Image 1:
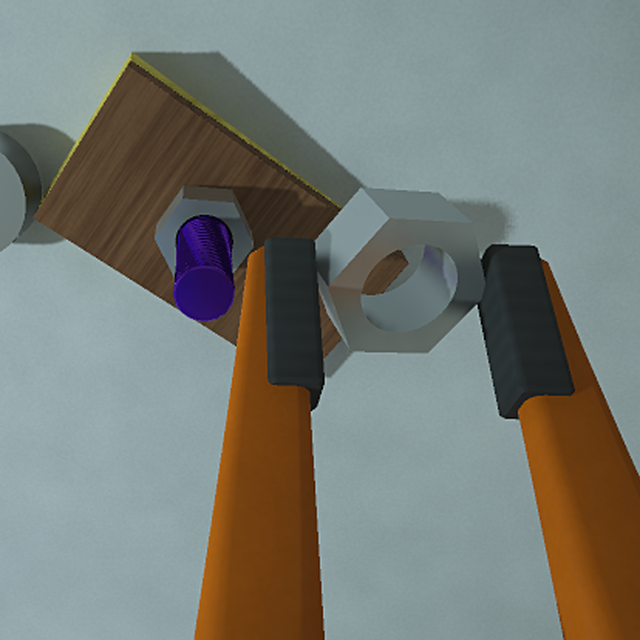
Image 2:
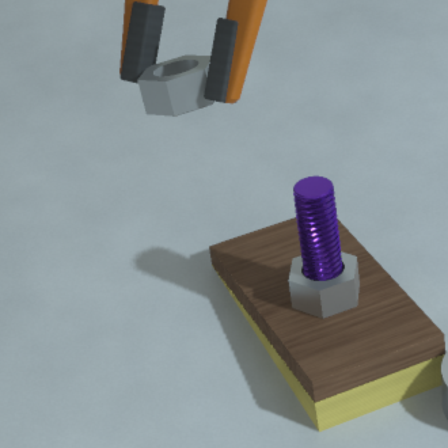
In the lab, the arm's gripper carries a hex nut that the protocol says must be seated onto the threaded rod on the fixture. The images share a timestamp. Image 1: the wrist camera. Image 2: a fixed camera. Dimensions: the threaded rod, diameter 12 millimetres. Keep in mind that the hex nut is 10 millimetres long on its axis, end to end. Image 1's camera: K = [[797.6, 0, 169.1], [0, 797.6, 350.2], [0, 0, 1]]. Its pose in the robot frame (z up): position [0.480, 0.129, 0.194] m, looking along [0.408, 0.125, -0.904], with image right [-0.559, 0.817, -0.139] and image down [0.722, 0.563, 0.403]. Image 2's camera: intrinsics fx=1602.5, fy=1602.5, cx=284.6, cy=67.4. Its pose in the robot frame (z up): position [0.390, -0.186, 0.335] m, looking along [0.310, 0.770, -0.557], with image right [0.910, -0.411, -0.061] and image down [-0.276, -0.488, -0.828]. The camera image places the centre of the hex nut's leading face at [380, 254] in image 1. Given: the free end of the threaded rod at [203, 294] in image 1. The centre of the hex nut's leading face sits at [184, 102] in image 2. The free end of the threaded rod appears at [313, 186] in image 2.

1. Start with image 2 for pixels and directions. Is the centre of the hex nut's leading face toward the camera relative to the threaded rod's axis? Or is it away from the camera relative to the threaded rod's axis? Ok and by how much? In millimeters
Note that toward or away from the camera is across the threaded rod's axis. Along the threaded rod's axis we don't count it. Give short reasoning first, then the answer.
Image 2: leading end at [184, 102], threaded rod at [313, 186]
Image 1: leading end at [380, 254], threaded rod at [203, 294]
Let g be the gap along the axis, d the offset away from image 2's camera, and s the offset to the right in image 2
s ≈ -32.3 mm
In image 2 it looks 26.8 mm out along the axis: 0.85 g + 0.52 d + 0.02 s = 26.8
In image 1 it looks 24.5 mm across the axis (right is positive): 0.59 d - 0.81 s = 24.5
Solving: g = 34.0 mm, d = -2.8 mm
Final answer: toward, 2.8 mm

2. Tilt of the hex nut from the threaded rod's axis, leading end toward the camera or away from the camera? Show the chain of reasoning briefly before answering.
Leading end at [184, 102]
10 mm back along its center line: [176, 68]
If it were straight, that would be at [179, 70]
The difference has a component of 3.1 px away from the camera
At about 1.67 px/mm, that's 3.1 / 1.67 = 1.9 mm
Its tail end leans asin(1.9 / 10) = 11° that way, so its leading end points toward the camera
Final answer: toward

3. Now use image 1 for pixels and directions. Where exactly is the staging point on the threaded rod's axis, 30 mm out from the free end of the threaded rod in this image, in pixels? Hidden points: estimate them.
[203, 372]

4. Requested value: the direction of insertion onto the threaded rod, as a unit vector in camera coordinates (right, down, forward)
[0.04, -0.47, 0.88]

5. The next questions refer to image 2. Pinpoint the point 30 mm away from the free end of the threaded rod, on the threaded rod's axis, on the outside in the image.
[301, 94]

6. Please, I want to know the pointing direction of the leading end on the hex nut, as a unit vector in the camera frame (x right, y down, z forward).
[0.22, 0.93, 0.29]

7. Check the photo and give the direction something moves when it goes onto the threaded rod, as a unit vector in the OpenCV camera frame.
[0.11, 0.88, 0.46]

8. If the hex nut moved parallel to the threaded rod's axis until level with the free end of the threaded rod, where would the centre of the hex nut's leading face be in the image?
[201, 206]

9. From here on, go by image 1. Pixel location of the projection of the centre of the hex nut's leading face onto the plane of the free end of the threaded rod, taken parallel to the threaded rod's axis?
[343, 185]
